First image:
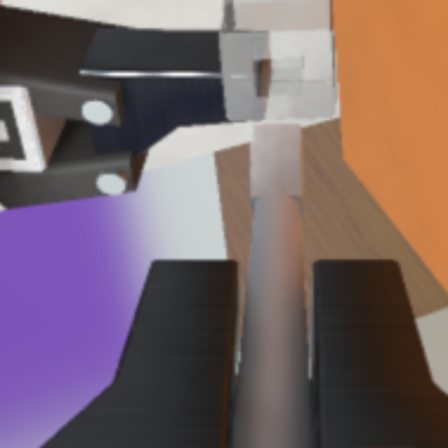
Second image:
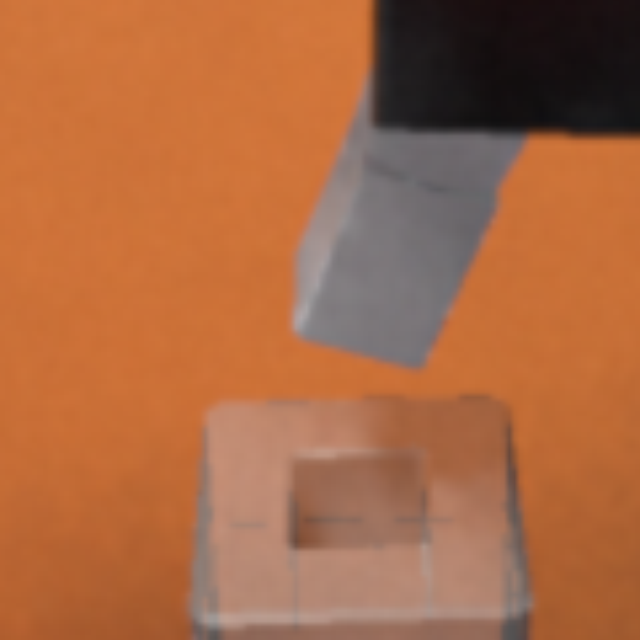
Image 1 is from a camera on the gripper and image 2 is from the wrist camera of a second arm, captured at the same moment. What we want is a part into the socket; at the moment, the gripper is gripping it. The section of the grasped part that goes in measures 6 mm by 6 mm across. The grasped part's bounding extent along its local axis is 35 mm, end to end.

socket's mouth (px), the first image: (279, 78)
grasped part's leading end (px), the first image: (277, 134)
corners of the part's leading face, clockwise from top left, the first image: (251, 124), (301, 123), (302, 145), (255, 146)
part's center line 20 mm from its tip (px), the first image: (275, 301)
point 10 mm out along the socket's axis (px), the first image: (278, 130)
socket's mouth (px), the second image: (358, 496)
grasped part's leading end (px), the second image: (356, 313)
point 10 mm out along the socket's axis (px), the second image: (354, 324)
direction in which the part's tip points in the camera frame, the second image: [-0.34, 0.83, 0.45]
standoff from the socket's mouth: 1.06 cm
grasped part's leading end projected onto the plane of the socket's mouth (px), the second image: (360, 497)
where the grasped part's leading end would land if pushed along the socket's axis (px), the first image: (278, 79)
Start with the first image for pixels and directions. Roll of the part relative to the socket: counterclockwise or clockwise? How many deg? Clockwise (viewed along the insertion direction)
0°
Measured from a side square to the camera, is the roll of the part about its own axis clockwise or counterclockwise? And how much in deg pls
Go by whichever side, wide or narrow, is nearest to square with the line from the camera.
3° counterclockwise
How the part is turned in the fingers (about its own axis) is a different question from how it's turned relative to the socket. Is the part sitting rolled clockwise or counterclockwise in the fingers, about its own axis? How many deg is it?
3° counterclockwise
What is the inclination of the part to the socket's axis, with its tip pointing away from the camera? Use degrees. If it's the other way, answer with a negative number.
-21
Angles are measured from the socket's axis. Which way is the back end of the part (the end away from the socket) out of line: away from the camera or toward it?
Away from the camera
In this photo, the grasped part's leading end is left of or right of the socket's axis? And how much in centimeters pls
0.01 cm left
